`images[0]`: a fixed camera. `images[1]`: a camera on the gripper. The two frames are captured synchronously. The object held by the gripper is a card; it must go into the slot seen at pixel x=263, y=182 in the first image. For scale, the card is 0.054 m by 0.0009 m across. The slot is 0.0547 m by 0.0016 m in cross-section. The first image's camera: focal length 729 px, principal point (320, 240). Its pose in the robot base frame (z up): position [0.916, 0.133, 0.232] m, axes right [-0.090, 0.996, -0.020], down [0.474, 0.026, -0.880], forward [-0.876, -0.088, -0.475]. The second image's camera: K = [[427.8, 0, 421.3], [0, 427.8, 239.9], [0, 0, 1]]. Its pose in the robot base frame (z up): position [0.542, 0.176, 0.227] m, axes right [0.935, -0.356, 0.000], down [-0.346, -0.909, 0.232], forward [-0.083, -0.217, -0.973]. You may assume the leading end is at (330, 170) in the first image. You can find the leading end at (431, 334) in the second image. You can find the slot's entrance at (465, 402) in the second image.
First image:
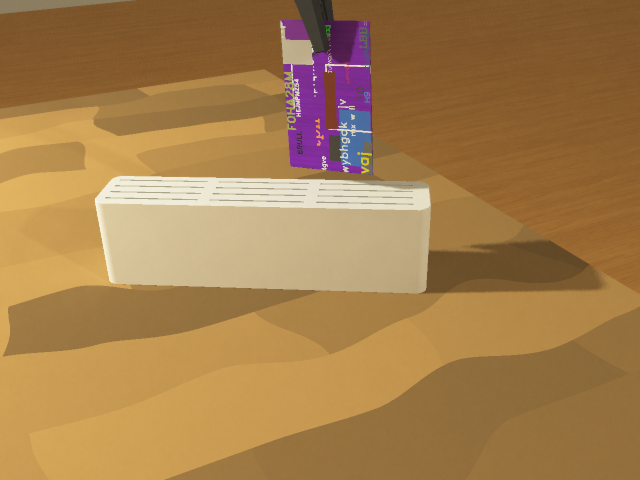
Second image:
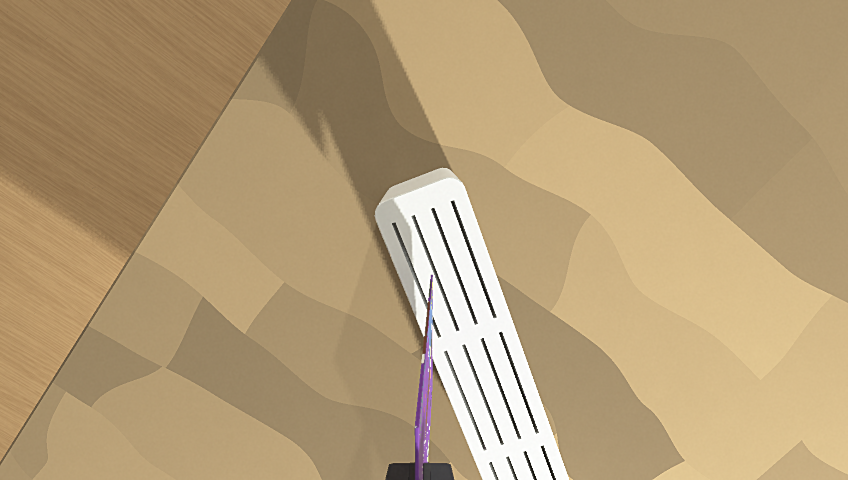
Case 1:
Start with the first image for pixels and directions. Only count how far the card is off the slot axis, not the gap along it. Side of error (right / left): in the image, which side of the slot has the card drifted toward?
Right

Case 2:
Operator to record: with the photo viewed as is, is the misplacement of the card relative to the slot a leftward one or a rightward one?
Rightward

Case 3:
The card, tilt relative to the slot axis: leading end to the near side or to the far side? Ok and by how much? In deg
5° to the near side

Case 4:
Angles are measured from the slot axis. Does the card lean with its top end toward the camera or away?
away

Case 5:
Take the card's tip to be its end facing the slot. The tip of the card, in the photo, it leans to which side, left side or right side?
right

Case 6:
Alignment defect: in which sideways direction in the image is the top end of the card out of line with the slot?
Left

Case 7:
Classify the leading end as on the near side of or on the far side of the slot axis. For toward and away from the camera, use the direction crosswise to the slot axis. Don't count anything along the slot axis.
Near side

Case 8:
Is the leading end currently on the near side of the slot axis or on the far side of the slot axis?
Near side

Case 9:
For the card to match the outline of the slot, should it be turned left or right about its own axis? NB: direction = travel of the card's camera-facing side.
Right

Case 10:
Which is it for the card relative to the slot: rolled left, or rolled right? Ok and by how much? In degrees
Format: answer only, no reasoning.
21° left
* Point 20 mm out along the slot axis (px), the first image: (261, 151)
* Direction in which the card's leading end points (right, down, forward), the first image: [0.05, 0.91, 0.40]
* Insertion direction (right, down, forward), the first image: [0.02, 0.88, 0.47]
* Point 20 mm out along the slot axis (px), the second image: (470, 431)
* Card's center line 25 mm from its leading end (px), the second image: (429, 369)
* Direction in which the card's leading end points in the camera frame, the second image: [0.06, -0.29, 0.95]
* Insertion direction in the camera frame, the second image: [0.00, -0.23, 0.97]
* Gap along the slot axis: 0.008 m
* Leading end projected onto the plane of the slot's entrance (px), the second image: (431, 326)
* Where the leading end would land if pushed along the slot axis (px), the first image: (330, 182)

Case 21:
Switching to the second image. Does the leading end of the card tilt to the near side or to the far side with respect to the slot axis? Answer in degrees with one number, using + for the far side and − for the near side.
-3

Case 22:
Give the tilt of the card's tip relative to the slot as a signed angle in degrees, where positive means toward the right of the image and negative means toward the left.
+4°

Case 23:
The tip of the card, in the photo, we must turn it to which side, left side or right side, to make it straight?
left
